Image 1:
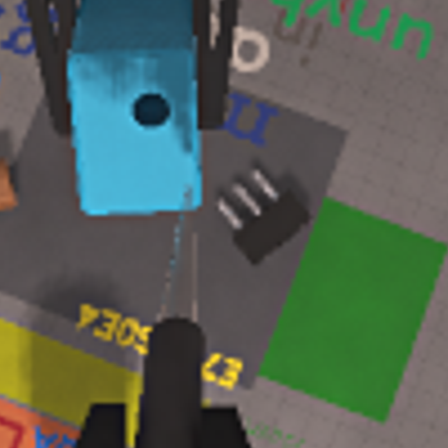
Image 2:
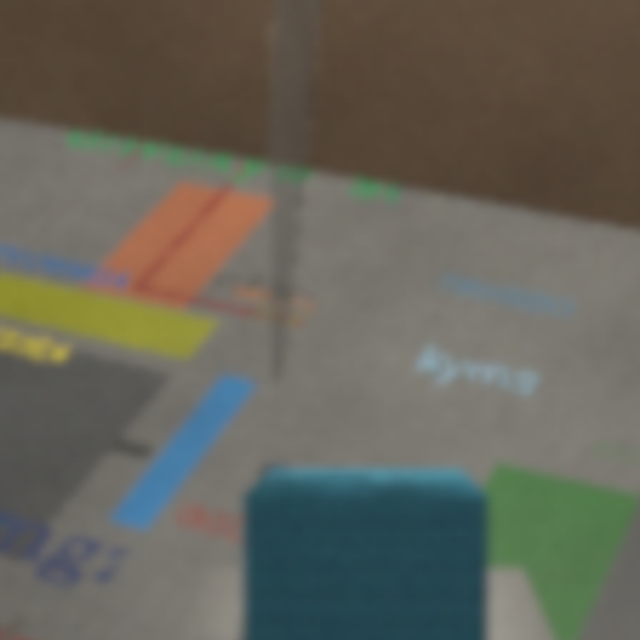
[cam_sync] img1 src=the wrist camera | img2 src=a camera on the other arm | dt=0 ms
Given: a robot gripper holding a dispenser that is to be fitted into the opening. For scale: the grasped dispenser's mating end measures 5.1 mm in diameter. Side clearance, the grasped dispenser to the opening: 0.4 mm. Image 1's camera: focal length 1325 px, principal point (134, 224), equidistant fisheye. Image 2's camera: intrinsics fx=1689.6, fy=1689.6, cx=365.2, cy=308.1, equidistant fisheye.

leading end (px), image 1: (188, 188)
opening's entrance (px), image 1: (151, 110)
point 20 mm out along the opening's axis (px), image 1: (148, 166)
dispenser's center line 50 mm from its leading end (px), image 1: (172, 384)
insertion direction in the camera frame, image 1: [0.03, -0.47, 0.88]
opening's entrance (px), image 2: (334, 477)
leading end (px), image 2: (277, 383)
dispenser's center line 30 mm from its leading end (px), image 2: (295, 53)
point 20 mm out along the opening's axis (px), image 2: (334, 239)
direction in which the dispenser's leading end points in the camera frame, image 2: [-0.05, 1.00, -0.07]
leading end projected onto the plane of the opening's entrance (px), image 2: (277, 472)
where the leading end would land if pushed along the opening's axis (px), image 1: (188, 165)
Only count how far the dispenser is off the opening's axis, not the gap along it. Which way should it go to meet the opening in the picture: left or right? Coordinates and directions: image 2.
Right
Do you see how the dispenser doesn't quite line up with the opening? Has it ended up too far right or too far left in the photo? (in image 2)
It's ended up too far left.
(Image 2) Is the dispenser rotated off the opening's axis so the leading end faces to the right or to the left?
left
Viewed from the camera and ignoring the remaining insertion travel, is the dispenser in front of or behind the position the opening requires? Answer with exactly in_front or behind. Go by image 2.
behind
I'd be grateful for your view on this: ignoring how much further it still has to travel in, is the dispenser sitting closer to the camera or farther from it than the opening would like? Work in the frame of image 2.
farther
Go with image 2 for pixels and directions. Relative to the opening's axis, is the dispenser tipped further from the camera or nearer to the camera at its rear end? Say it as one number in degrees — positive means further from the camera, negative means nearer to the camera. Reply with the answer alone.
1
